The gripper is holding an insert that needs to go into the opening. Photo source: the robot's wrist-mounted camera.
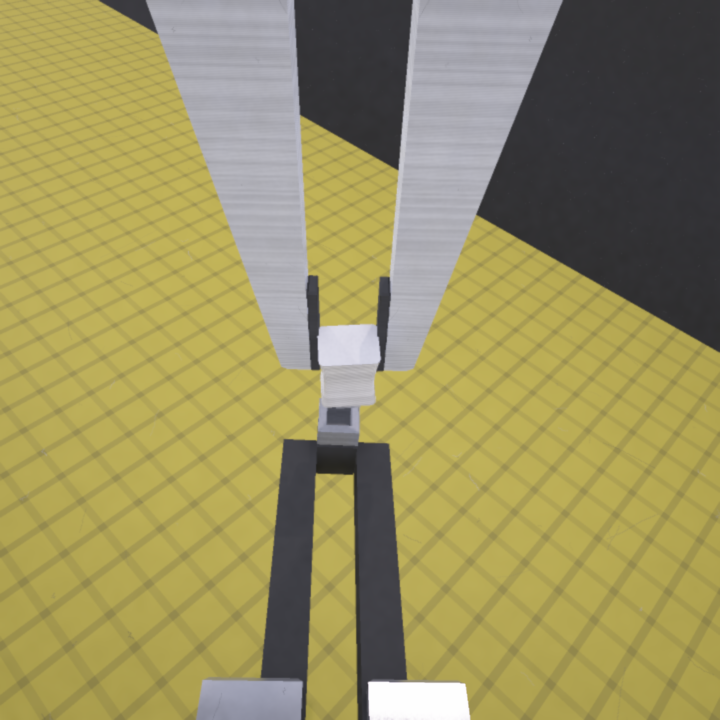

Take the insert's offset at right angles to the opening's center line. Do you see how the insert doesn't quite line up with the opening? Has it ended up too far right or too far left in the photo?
It's ended up too far right.

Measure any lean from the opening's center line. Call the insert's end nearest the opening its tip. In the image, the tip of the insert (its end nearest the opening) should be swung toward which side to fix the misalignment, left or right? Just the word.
left

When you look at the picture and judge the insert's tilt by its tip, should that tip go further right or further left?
The tip should go further left.

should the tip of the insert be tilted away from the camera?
no

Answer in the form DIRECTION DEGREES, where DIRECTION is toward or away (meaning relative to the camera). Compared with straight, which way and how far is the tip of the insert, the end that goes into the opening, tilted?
away 12

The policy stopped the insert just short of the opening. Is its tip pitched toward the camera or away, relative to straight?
Its tip is pitched away from the camera.
